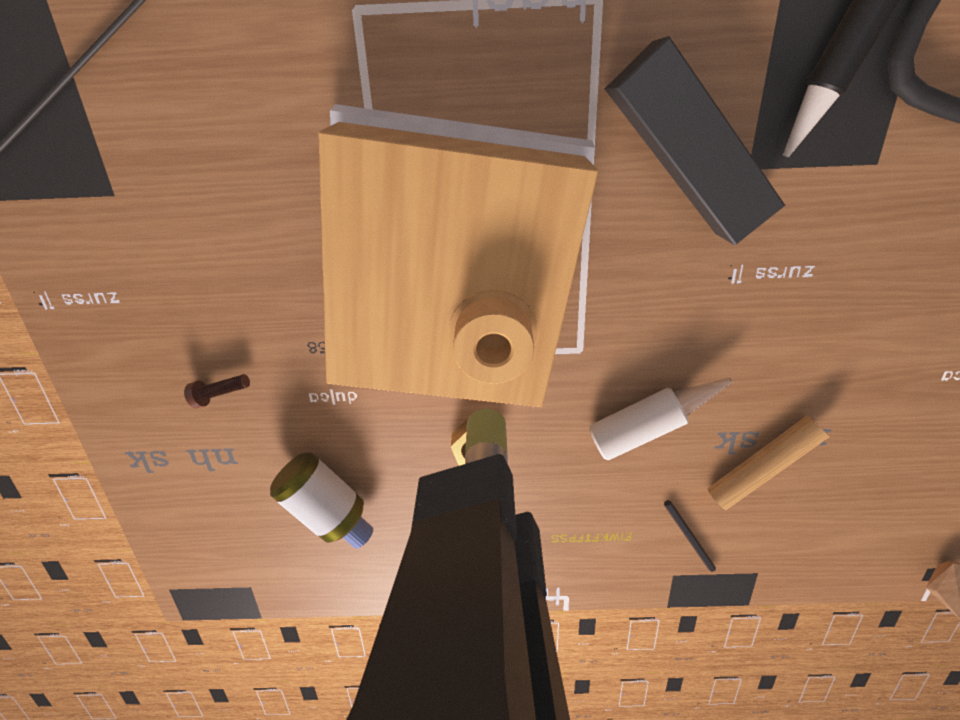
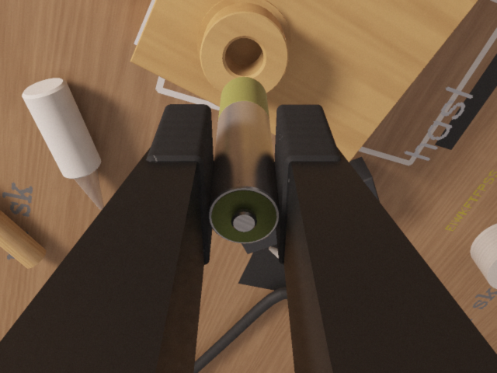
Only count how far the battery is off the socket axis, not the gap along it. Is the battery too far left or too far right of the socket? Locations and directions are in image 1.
left

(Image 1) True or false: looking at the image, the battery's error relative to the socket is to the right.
False

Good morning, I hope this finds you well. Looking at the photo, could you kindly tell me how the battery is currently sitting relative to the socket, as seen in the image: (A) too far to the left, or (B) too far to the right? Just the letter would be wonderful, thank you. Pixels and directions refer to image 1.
A

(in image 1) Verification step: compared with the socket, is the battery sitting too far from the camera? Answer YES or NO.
YES
